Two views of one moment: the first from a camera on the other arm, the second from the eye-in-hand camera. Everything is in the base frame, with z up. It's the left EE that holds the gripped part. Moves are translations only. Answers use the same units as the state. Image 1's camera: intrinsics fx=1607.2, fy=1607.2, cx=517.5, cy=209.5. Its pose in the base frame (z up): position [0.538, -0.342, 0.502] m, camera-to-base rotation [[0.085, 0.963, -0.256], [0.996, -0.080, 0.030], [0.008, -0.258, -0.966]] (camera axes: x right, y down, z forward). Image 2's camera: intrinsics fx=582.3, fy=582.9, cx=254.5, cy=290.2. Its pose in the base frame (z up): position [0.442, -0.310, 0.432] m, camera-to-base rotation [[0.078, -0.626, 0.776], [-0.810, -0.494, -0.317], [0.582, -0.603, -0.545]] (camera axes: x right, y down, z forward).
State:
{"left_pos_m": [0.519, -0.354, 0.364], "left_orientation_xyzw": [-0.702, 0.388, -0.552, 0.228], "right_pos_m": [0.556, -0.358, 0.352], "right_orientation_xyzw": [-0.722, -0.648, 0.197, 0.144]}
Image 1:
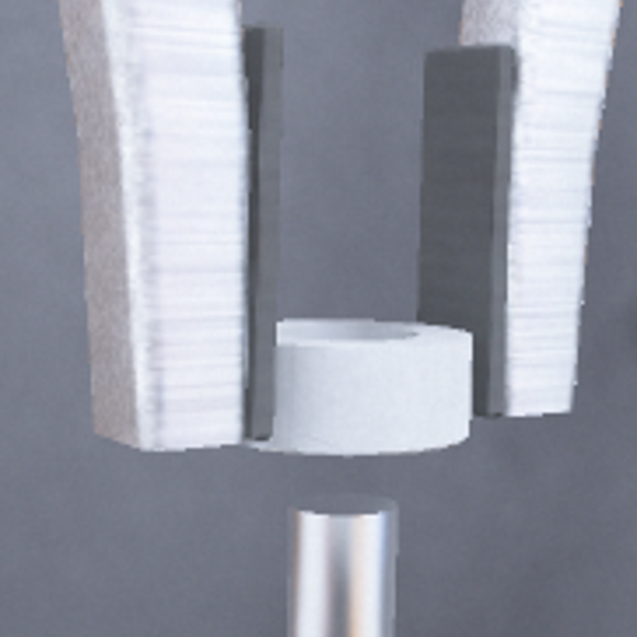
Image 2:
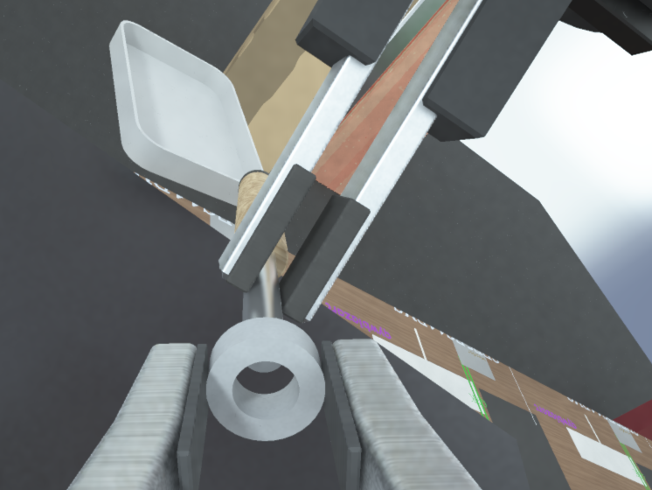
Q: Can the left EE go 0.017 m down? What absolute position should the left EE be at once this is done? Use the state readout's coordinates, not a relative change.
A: [0.519, -0.354, 0.347]

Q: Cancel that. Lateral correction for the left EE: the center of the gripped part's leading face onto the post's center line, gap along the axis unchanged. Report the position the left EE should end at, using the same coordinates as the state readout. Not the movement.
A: [0.519, -0.354, 0.364]
